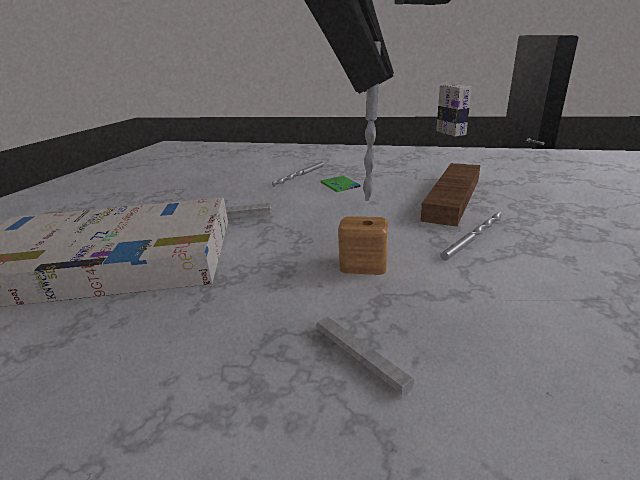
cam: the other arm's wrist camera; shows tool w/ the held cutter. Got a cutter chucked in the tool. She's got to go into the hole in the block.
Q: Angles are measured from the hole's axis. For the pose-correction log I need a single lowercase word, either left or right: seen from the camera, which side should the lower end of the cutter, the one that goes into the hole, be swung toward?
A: right
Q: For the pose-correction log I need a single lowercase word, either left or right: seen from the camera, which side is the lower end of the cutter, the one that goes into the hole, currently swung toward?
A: left
